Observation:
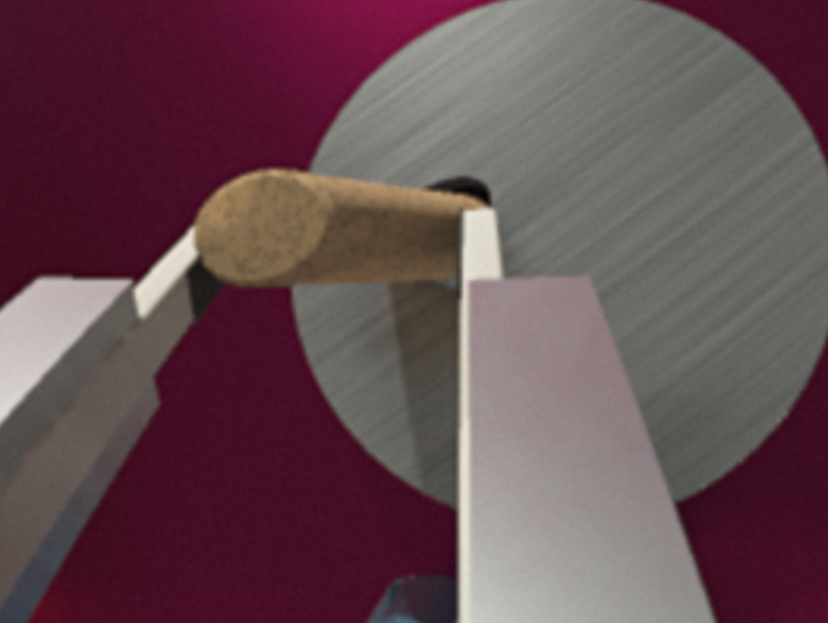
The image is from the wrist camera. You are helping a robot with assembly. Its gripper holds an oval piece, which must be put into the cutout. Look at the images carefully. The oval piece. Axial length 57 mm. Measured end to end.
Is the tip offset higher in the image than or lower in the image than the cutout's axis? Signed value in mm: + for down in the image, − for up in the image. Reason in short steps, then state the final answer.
Tip at [435, 237], cutout at [429, 226]
Gap along the axis ≈ 7.9 mm
Pushed straight in, it lands at [444, 246]
Its miss has a component of 20.5 px down in the image
Scale that way ≈ 4.05 px/mm
Offset = 20.5 / 4.05 = 5.1 mm
Final answer: +5.1

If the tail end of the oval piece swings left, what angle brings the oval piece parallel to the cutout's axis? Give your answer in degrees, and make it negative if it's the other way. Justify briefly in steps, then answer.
Tip at [435, 237]
50 mm back along its center line: [283, 230]
If it were straight, that would be at [357, 156]
The difference has a component of 77.3 px left
At about 5.41 px/mm, that's 77.3 / 5.41 = 14.3 mm
Its tail end leans asin(14.3 / 50) = 17° that way, so its tip points right
Final answer: -17

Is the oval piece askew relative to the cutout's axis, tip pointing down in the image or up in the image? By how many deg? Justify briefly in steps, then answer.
Tip at [435, 237]
50 mm back along its center line: [283, 230]
If it were straight, that would be at [357, 156]
The difference has a component of 62.5 px down in the image
At about 5.61 px/mm, that's 62.5 / 5.61 = 11.1 mm
Its tail end leans asin(11.1 / 50) = 13° that way, so its tip points up in the image
Final answer: up, 13°

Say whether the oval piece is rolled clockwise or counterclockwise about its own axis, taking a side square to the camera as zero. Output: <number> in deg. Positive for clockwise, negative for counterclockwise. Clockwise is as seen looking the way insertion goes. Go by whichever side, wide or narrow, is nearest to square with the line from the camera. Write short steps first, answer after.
Across its tip, its midline runs from [431, 201] to [439, 274]
Square to the camera, that would run from [437, 201] to [434, 274]
So it's rolled about 10° counterclockwise
Final answer: -10

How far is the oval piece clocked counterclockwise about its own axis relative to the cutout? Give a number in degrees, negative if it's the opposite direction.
-31

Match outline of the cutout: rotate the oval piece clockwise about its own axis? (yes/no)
no
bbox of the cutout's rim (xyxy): [369, 176, 491, 277]
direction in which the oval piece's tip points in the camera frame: [0.47, 0.09, 0.88]
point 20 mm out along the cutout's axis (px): [404, 200]
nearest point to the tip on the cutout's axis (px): [420, 217]
